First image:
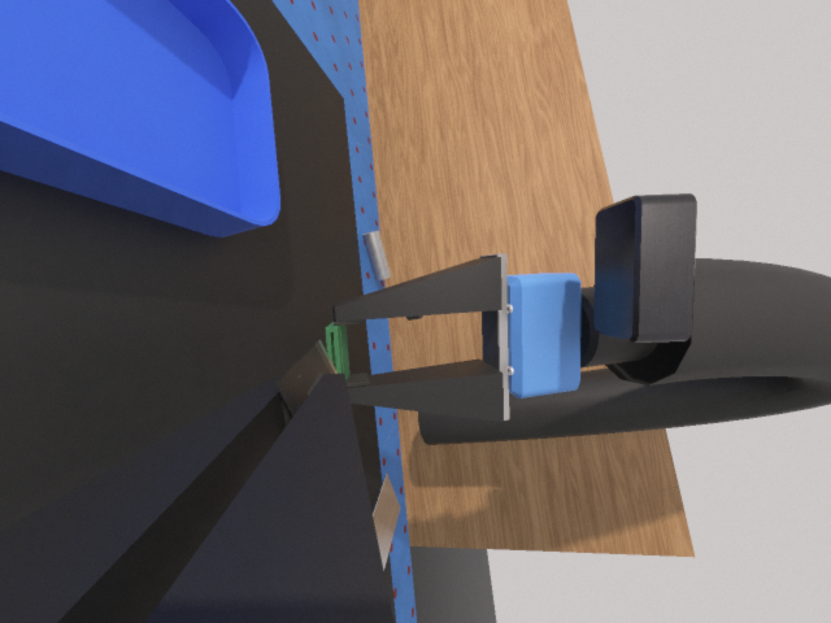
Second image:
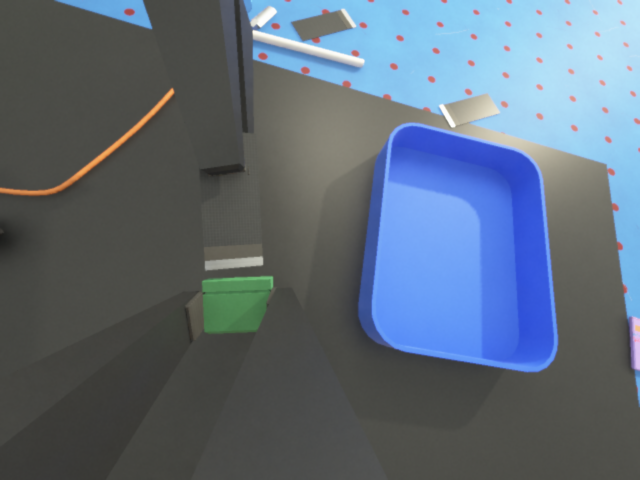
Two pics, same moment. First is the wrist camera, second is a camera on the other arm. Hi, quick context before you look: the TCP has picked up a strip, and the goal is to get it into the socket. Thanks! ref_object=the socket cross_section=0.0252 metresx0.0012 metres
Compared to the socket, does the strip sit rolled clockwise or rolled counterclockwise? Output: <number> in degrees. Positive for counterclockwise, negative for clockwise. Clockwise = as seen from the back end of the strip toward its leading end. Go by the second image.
22
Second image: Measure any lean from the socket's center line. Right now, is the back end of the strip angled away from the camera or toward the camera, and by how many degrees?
Toward the camera, 2 degrees
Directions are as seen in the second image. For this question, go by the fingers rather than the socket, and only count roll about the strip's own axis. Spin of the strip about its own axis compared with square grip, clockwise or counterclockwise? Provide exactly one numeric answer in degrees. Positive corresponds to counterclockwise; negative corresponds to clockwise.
22
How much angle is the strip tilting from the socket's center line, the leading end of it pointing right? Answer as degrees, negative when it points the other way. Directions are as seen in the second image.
1
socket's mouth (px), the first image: [333, 358]
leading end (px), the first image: [331, 363]
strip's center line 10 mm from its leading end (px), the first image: [327, 369]
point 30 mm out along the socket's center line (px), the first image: [317, 378]
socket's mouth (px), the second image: [238, 278]
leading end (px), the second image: [235, 267]
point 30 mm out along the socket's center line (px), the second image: [235, 211]
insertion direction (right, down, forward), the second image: [0.04, 1.00, 0.02]
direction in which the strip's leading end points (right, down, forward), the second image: [0.04, 1.00, 0.06]
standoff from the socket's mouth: 5.0 mm
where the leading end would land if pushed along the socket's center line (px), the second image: [235, 278]
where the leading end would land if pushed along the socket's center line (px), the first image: [334, 360]
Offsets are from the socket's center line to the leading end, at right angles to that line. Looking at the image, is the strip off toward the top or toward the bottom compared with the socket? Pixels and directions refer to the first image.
It's off toward the bottom of the image.
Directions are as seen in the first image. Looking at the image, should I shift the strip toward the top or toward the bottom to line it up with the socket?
Shift it toward the top of the image.
